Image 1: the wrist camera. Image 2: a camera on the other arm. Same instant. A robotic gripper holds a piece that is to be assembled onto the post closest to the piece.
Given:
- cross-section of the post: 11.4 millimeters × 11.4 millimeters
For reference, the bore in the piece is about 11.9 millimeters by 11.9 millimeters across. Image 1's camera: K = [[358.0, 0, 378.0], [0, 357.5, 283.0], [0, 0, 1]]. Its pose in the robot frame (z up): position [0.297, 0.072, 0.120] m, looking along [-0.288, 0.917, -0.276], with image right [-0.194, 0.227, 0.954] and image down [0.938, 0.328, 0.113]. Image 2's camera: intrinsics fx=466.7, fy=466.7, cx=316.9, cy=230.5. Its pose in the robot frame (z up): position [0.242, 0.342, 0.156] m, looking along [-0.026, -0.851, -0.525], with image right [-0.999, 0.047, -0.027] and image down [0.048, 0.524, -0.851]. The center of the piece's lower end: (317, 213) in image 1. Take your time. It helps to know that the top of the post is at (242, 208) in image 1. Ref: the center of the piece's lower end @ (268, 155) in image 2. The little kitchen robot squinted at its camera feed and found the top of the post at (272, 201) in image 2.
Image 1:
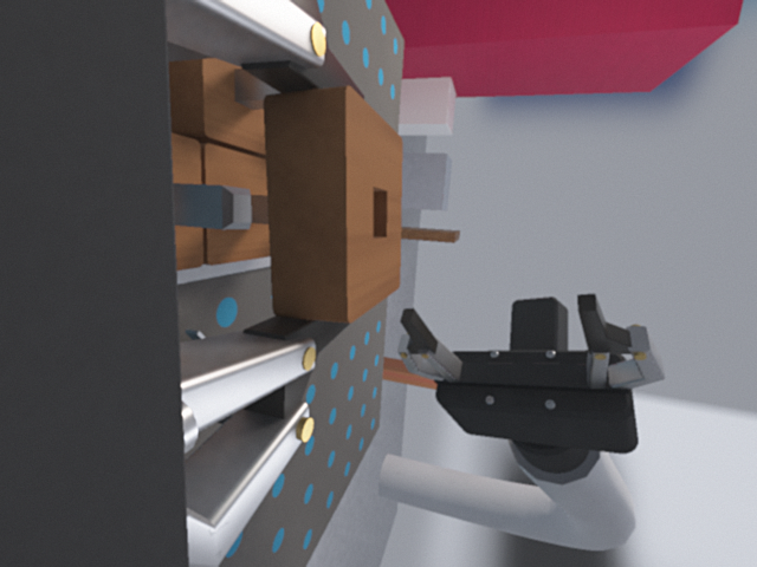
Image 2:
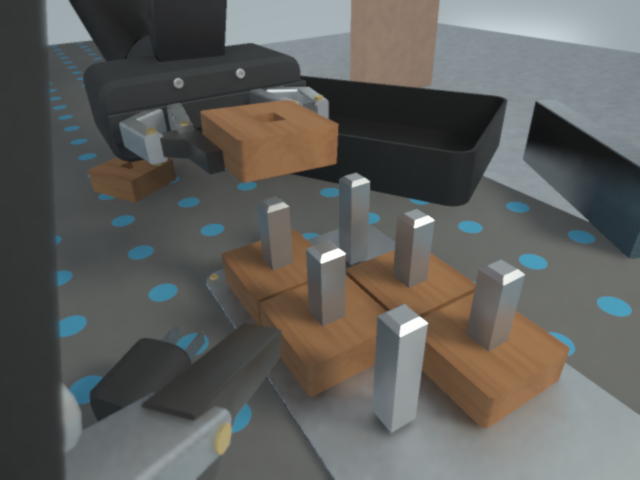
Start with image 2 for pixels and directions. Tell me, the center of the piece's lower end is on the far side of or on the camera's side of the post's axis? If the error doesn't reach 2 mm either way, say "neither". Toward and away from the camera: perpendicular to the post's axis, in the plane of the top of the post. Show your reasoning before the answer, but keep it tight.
Image 2: leading end at (268, 155), post at (272, 201)
Image 1: leading end at (317, 213), post at (242, 208)
Let g be the gap along the axis, d the offset away from image 2's camera, and s the offset to the right in image 2
s ≈ 0.0 mm
In image 2 it looks 20.1 mm out along the axis: 0.89 g + 0.46 d = 20.1
In image 1 it looks 18.1 mm out along the axis: 0.79 g - 0.56 d + 0.25 s = 18.1
Solving: g = 22.7 mm, d = -0.3 mm
Answer: neither

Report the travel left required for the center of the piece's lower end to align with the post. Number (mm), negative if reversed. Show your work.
Leading end at (268, 155), post at (272, 201)
Gap along the axis ≈ 22.8 mm
Pushed straight on, it lands at (272, 201)
Its miss has a component of 0.1 px right
Scale that way ≈ 2.14 px/mm
Offset = 0.1 / 2.14 = 0.0 mm
Answer: 0.0

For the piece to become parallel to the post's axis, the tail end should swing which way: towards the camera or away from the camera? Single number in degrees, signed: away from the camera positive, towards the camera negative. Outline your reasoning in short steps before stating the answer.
Leading end at (268, 155)
10 mm back along its center line: (268, 134)
If it were straight, that would be at (266, 134)
The difference has a component of 0.2 px away from the camera
At about 0.8 px/mm, that's 0.2 / 0.8 = 0.2 mm
Its tail end leans asin(0.2 / 10) = 1° that way, so its leading end points towards the camera
Answer: -1

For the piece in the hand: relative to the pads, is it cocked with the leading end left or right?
Left

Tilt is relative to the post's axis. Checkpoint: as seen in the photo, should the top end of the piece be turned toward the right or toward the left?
left

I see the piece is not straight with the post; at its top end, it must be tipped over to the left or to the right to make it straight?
It must be tipped to the left.

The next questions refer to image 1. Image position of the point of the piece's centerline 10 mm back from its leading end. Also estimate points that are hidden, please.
(353, 213)

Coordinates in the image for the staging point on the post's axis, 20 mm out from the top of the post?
(307, 213)

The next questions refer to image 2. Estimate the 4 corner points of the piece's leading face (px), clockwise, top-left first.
(202, 148), (289, 134), (338, 163), (241, 184)

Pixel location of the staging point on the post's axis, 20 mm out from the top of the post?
(269, 161)

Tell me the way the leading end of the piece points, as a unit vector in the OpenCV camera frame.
[-0.02, 0.87, 0.50]

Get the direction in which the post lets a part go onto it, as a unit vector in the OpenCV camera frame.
[0.03, 0.85, 0.52]

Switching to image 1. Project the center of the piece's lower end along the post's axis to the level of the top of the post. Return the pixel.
(242, 208)

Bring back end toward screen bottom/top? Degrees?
Toward screen bottom, 3°

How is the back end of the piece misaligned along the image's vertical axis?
Tilted up
